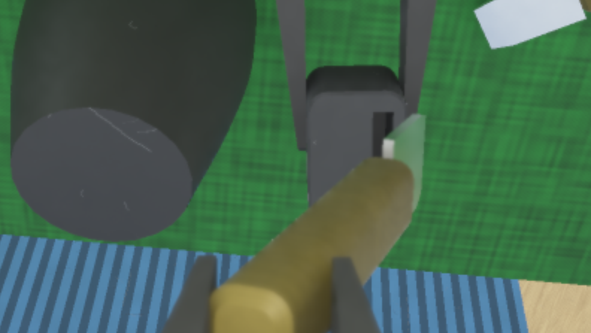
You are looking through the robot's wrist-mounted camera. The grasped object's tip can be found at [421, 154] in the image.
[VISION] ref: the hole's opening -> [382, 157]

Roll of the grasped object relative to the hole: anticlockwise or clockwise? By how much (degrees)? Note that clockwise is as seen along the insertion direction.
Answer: Clockwise, 2°
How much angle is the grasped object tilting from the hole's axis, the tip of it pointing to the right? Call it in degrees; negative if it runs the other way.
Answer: 16
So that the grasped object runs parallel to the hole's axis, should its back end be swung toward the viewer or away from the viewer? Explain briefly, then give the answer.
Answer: Tip at [421, 154]
50 mm back along its center line: [368, 211]
If it were straight, that would be at [454, 252]
The difference has a component of 53.7 px toward the viewer
At about 4.67 px/mm, that's 53.7 / 4.67 = 11.5 mm
Its back end leans asin(11.5 / 50) = 13° that way, so its tip points away from the viewer
So: Away
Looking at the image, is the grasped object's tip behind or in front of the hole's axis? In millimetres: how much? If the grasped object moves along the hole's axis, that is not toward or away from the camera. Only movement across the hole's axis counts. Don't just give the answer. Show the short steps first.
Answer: Tip at [421, 154], hole at [382, 157]
Gap along the axis ≈ 23.5 mm
Pushed straight in, it lands at [409, 120]
Its miss has a component of 28.0 px toward the viewer
Scale that way ≈ 3.5 px/mm
Offset = 28.0 / 3.5 = 8.0 mm
So: In front, 8.0 mm
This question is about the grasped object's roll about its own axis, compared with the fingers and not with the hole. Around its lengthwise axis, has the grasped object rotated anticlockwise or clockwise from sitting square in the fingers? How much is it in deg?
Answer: Clockwise, 1°
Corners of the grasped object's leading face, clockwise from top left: [421, 114], [425, 115], [421, 192], [416, 192]
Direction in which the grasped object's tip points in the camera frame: [0.35, -0.19, 0.92]
